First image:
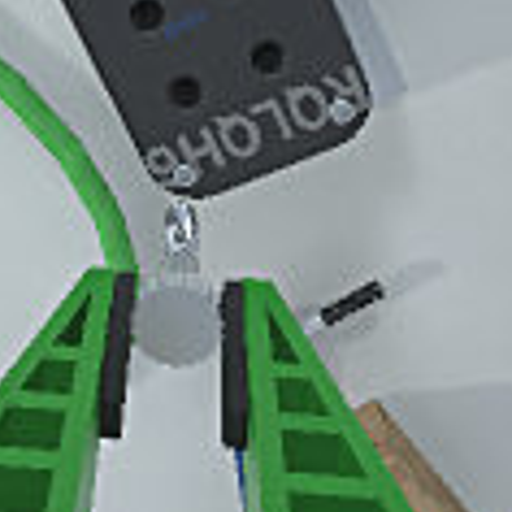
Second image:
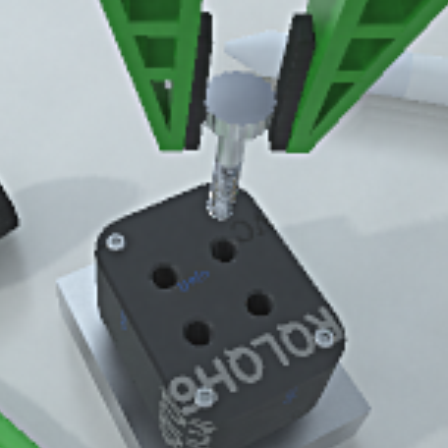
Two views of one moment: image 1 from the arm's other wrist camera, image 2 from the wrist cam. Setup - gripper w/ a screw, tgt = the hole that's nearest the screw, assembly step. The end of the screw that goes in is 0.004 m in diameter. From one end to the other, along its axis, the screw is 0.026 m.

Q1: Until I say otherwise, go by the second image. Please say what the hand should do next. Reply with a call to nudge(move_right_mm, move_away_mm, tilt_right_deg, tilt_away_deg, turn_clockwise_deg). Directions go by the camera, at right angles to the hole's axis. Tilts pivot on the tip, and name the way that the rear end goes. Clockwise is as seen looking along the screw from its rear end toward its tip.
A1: nudge(-0.1, 0.0, 0, 0, 0)

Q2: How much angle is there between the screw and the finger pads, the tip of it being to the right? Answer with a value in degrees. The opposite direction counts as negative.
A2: 0
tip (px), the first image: (181, 215)
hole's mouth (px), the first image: (185, 94)
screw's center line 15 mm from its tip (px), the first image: (179, 275)
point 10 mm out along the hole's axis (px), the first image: (184, 117)
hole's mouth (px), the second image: (198, 332)
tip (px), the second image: (220, 209)
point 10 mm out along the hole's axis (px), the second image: (202, 308)
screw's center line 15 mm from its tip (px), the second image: (230, 148)
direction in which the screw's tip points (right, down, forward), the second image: [0.00, 0.60, 0.80]
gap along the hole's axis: 43 mm
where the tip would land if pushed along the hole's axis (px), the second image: (199, 332)
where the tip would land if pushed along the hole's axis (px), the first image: (186, 94)
